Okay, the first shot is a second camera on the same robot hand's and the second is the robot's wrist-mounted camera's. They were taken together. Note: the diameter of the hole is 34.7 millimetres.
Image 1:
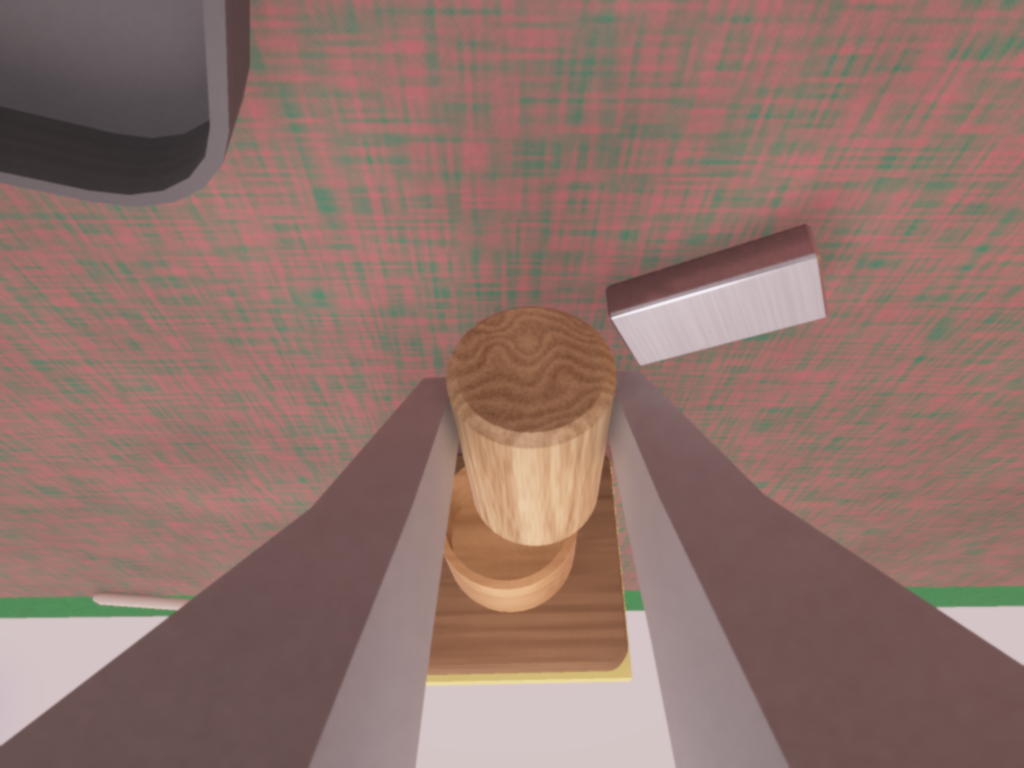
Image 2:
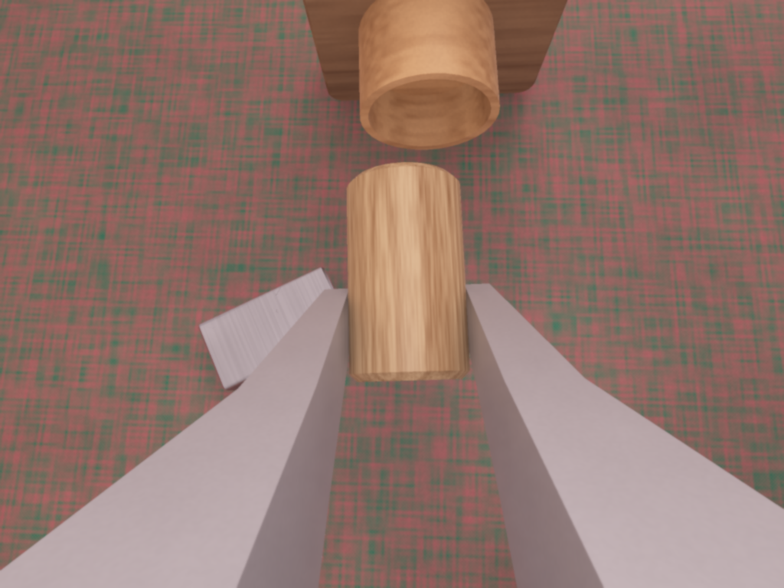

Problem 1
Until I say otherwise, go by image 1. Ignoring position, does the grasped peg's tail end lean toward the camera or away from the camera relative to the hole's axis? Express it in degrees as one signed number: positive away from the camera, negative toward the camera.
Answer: 2
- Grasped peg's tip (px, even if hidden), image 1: (534, 487)
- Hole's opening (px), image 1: (506, 517)
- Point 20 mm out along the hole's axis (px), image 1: (502, 489)
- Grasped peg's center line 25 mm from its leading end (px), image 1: (533, 441)
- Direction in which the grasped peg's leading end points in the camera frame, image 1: [0.04, 0.54, 0.84]
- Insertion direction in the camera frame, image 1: [0.04, 0.52, 0.86]
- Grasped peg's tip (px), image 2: (403, 183)
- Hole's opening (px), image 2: (429, 116)
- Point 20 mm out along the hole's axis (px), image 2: (432, 182)
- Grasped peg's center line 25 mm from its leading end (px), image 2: (406, 271)
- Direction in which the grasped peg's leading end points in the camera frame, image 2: [-0.03, -0.98, 0.17]
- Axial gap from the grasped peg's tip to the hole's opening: 19.7 mm
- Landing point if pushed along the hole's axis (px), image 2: (400, 118)
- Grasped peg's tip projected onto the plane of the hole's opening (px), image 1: (535, 514)
